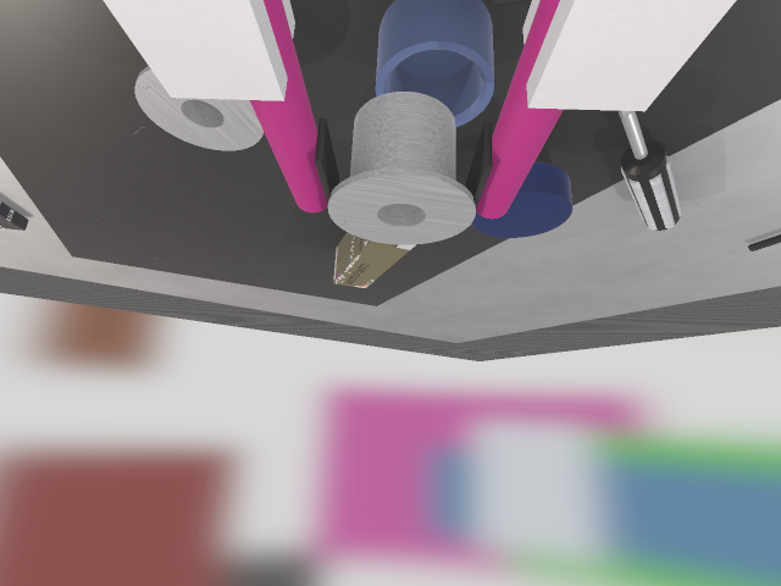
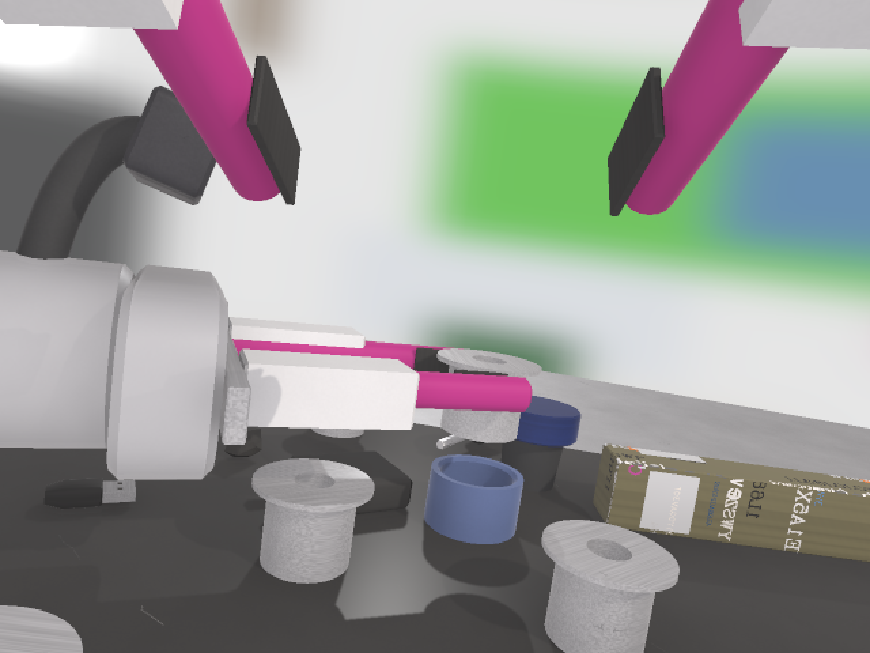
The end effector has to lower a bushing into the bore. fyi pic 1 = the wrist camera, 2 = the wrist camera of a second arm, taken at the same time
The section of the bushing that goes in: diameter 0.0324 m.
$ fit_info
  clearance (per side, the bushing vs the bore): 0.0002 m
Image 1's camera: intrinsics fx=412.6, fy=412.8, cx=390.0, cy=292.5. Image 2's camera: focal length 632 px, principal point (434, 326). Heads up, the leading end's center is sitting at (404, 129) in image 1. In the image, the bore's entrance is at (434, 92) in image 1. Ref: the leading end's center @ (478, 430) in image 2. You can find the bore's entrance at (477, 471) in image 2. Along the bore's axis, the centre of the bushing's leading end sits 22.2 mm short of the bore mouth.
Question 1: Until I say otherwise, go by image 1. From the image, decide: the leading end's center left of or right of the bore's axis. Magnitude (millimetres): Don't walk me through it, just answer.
left, 10 mm
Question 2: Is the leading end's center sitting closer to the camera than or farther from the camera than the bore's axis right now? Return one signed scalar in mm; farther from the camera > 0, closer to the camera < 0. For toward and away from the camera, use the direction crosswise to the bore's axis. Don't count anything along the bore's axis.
-8
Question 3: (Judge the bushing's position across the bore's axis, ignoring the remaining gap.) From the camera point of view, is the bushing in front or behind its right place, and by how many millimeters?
In front, 8 mm
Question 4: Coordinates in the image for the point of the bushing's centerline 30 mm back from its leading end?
(401, 213)
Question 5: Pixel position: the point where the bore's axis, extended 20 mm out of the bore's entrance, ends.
(433, 140)
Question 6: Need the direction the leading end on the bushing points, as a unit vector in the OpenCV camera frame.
[0.04, -0.96, 0.29]
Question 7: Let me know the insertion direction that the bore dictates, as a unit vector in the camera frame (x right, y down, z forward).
[0.04, -0.96, 0.29]
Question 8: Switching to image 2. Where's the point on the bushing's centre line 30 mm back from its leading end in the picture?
(489, 361)
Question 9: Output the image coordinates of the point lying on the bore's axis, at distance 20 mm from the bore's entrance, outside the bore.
(484, 428)
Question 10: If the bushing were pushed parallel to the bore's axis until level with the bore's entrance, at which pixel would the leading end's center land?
(470, 479)
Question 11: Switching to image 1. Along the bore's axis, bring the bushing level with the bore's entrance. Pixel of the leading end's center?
(406, 73)
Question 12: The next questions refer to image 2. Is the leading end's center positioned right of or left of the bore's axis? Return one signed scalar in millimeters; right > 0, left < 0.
-2
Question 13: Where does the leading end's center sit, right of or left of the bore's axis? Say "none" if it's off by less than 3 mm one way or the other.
none
